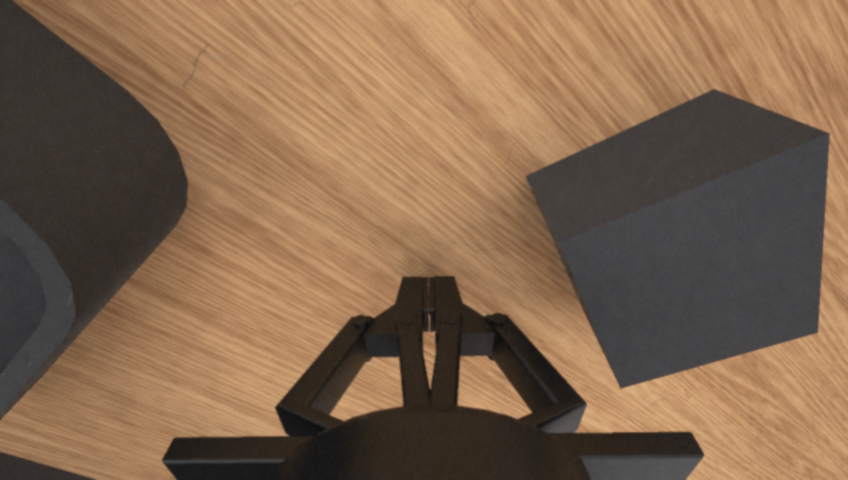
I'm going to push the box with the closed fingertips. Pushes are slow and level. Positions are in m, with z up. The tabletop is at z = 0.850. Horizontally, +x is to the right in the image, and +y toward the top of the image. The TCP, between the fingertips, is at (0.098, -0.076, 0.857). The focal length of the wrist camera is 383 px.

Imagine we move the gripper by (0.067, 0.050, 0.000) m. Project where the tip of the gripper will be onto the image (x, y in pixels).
(644, 167)

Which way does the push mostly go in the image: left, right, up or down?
right

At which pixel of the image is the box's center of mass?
(663, 250)

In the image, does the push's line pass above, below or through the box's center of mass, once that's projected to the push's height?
Above it

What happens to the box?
It slides, and turns clockwise by about 45° (seen from above).

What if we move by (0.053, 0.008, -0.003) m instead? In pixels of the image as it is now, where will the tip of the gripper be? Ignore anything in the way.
(569, 266)

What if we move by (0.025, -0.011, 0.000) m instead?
(491, 308)
